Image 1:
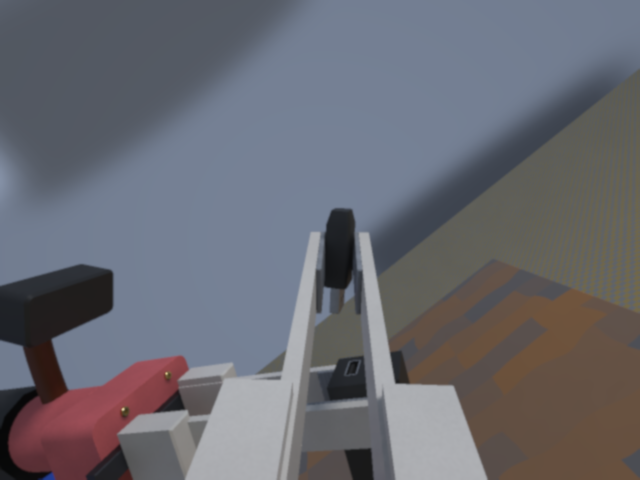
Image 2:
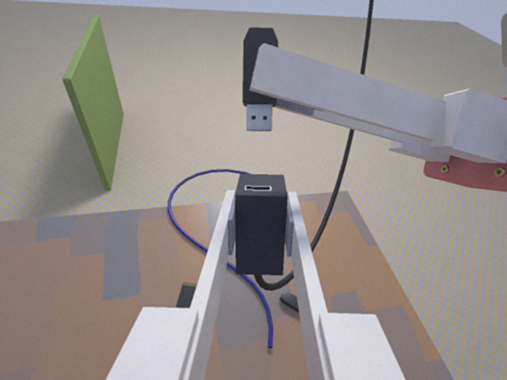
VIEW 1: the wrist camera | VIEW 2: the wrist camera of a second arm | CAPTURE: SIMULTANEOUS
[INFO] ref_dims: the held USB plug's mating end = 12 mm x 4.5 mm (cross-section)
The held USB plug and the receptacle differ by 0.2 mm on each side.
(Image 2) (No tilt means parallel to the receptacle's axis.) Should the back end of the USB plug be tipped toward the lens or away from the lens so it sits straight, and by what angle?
Toward the lens, 18°
